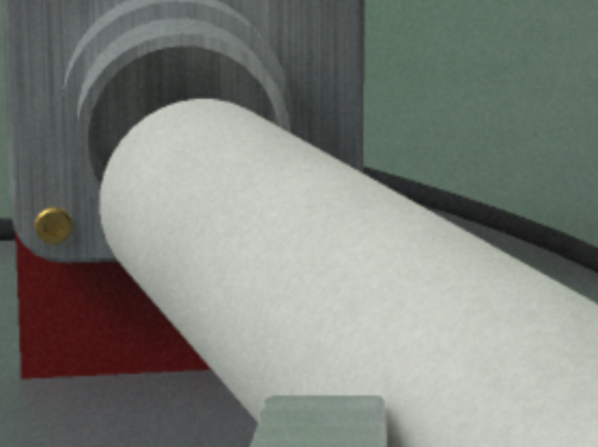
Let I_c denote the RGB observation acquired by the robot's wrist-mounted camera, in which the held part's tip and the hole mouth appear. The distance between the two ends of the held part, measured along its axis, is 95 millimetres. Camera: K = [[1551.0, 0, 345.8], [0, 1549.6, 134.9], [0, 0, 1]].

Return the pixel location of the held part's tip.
(199, 198)
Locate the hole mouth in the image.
(184, 140)
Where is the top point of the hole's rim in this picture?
(182, 46)
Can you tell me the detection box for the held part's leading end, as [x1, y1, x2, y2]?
[100, 99, 294, 296]
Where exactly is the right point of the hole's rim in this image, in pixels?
(279, 137)
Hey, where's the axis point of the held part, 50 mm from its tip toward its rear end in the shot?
(375, 341)
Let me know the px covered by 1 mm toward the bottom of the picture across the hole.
8.7
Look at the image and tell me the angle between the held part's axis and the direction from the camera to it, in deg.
20 deg
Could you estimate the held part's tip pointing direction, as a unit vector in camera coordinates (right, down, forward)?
[-0.35, -0.18, 0.92]
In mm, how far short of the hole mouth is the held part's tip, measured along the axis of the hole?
Hard to tell from nearly end-on: probably 9 to 28 mm. A side view would help.
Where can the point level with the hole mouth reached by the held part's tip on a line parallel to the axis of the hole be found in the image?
(192, 172)
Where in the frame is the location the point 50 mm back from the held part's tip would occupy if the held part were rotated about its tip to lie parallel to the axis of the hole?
(241, 352)
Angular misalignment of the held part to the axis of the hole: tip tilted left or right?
left
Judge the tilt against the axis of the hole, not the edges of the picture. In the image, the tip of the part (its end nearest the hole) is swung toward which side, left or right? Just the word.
left
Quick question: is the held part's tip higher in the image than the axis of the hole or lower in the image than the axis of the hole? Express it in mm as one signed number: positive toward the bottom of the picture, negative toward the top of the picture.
3.7
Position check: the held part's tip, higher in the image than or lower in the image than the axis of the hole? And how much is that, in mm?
lower, 3.7 mm
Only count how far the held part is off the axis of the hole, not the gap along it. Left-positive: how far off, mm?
-0.9 mm
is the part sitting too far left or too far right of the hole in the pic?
too far right
